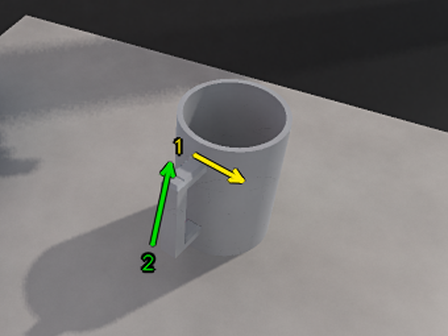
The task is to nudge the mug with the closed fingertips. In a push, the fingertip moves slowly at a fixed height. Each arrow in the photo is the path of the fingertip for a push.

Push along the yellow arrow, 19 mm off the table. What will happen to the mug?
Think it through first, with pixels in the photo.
The push goes from (195, 155) to (241, 180).
In the photo, it goes mostly right.
The center of mass is at (220, 182). Projected to the push's height, it's at (217, 205).
The push's line passes above the center of mass.
Pushing right, above the center of mass, turns it clockwise.
Answer: It slides, and turns clockwise by about 30° (seen from above).
